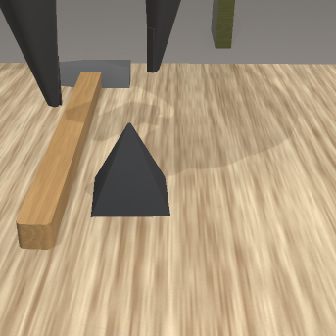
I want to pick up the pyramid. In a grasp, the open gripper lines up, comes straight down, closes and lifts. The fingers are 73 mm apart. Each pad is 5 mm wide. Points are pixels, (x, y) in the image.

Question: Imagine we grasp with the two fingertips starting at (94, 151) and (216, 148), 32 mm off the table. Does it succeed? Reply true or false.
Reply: true
